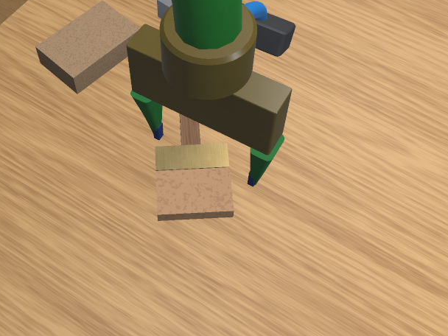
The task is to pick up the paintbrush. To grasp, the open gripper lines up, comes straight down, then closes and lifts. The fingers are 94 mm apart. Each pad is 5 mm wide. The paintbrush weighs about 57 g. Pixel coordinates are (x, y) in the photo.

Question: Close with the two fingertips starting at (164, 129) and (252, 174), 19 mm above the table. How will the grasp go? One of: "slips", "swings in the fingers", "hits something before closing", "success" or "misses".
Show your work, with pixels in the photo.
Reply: Way in: clear.
Between the pads: nothing. They close 6 mm short of it.
Answer: misses
